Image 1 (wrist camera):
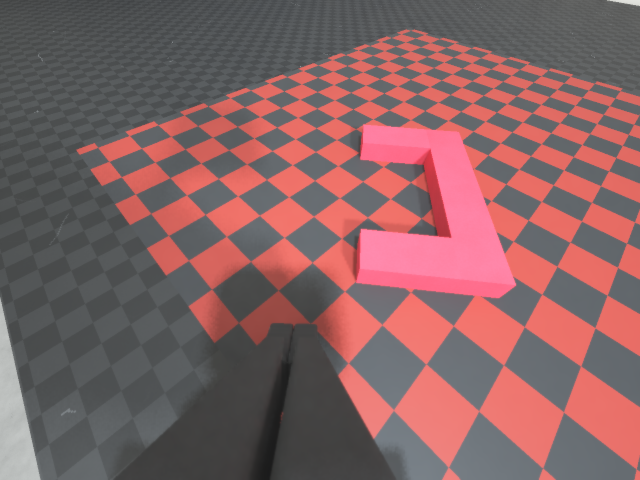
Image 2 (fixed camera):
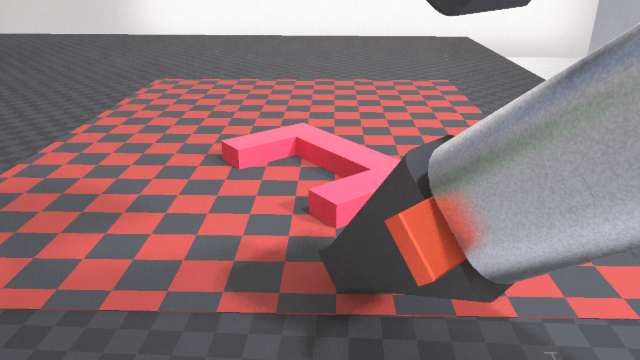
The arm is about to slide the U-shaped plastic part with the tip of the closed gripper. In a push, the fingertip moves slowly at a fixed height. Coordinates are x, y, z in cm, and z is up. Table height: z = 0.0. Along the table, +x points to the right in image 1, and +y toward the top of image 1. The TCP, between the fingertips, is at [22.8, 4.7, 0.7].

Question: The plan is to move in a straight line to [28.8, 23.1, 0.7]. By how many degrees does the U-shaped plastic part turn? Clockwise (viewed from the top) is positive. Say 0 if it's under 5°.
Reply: 25

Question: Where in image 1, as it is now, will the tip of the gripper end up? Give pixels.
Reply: [380, 114]

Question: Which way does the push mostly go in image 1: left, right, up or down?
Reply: up

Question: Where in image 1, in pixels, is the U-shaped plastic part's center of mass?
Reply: [430, 194]

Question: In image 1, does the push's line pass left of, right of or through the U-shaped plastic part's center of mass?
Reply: Left of it
